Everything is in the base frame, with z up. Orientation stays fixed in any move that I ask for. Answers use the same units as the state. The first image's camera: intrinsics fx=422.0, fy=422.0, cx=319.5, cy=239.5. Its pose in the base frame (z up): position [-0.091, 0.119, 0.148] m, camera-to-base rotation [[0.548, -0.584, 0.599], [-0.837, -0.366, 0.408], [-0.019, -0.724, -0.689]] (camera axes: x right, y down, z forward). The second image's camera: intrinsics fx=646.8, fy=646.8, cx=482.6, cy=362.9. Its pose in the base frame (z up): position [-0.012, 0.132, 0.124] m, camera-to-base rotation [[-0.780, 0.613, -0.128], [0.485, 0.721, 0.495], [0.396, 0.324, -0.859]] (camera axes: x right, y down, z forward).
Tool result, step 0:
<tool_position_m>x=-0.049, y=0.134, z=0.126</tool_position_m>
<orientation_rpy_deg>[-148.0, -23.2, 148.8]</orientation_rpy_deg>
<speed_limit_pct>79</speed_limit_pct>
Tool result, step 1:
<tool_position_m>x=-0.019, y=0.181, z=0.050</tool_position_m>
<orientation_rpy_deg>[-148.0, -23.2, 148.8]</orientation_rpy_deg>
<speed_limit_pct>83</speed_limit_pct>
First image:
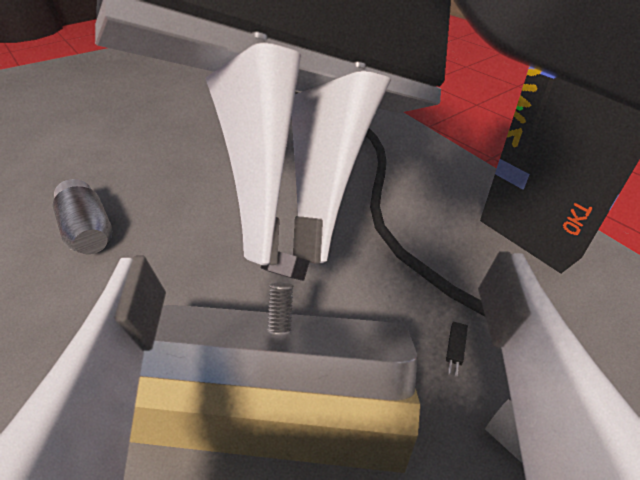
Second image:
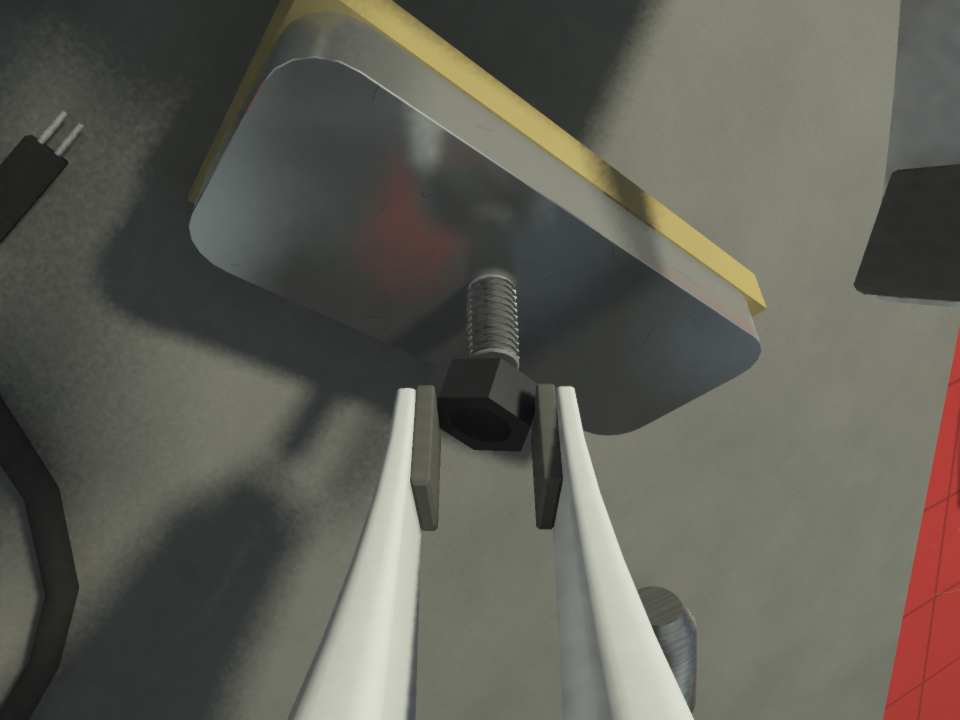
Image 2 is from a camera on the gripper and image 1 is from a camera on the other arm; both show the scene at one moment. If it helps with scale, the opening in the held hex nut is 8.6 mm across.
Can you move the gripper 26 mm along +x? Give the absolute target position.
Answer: x=0.007, y=0.181, z=0.050

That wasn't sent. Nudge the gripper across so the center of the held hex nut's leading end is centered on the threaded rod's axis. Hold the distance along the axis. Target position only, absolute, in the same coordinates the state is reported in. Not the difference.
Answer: x=-0.019, y=0.181, z=0.050

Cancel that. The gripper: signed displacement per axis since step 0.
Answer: x=0.030, y=0.047, z=-0.076
